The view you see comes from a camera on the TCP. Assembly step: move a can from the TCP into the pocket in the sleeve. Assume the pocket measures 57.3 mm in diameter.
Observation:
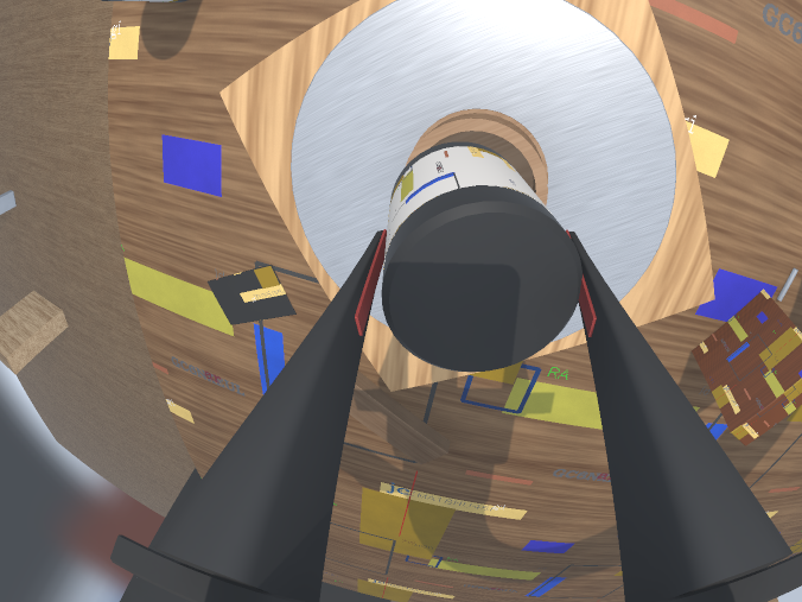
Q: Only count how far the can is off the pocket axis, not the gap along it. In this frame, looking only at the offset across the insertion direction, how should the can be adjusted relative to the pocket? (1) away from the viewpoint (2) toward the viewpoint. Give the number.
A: 1
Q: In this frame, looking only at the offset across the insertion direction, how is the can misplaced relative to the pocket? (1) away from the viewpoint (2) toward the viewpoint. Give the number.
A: 2
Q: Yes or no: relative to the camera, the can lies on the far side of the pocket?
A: No
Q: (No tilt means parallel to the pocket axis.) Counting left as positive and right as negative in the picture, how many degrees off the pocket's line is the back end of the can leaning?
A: -13°
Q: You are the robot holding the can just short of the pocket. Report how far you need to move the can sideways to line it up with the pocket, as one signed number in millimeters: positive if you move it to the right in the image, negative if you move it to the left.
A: +4.9 mm
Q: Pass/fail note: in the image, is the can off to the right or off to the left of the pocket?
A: Off to the left
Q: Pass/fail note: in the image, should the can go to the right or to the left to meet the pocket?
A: To the right
